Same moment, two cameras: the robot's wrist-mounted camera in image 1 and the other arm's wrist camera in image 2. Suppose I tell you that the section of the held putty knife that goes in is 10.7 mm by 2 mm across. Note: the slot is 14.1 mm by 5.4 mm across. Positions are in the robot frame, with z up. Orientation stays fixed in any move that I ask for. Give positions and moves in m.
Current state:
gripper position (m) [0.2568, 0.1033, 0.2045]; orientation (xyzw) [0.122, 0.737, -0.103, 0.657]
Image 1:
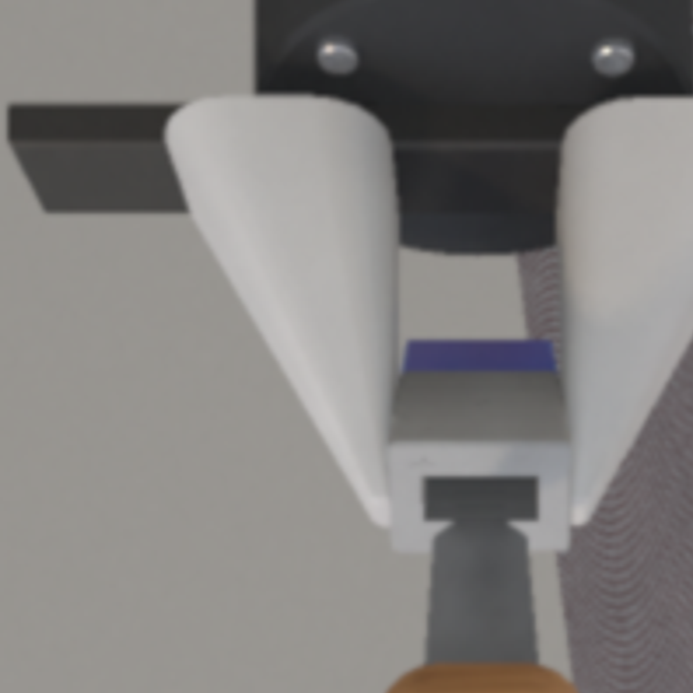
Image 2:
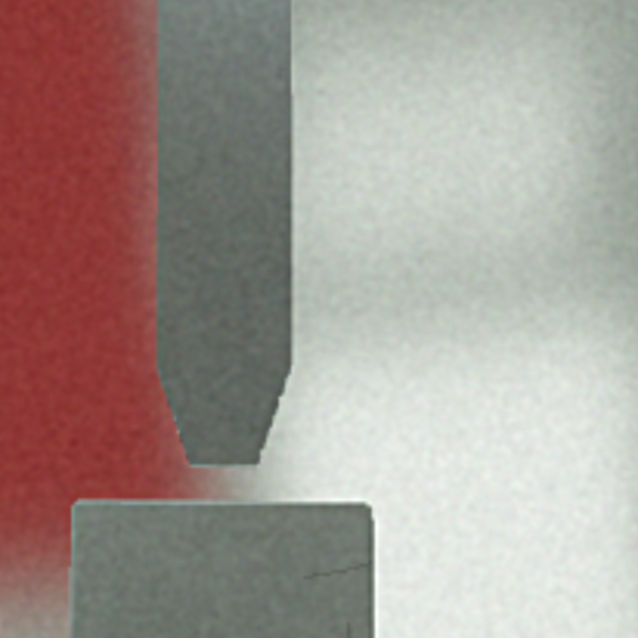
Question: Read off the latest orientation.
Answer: [0.122, 0.737, -0.103, 0.657]
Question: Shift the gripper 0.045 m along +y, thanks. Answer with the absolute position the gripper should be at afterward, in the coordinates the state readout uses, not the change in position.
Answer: [0.2568, 0.1483, 0.2045]
